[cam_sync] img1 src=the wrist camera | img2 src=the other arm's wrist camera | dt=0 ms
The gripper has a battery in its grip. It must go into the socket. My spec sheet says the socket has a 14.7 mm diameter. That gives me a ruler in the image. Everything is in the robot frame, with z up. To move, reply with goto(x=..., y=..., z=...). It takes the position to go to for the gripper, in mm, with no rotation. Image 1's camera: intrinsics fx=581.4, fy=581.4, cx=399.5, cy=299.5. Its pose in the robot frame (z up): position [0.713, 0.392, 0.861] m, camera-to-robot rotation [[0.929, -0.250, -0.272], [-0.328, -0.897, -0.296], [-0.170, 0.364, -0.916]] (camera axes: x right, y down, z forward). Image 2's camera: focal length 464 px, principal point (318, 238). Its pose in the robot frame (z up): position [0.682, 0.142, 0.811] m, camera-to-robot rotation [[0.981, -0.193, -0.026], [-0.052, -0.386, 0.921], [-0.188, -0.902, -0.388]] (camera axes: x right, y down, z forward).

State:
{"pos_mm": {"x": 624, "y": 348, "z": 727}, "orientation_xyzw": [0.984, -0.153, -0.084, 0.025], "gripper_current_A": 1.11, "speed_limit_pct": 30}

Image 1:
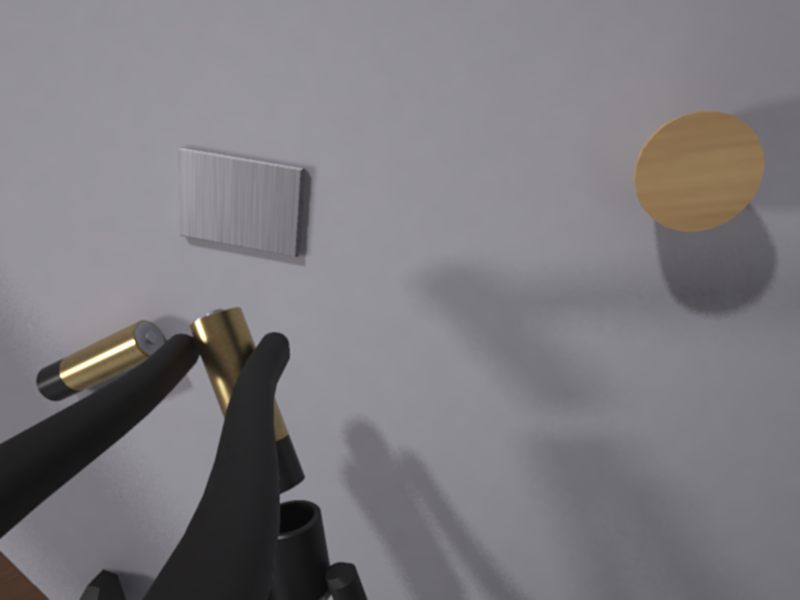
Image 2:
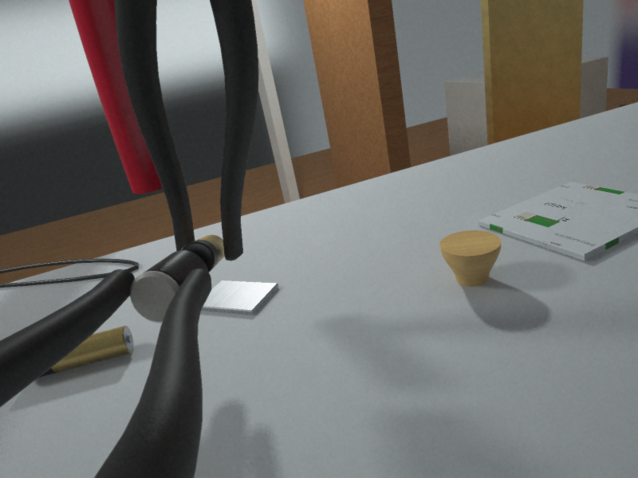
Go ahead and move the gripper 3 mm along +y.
goto(x=624, y=351, z=727)
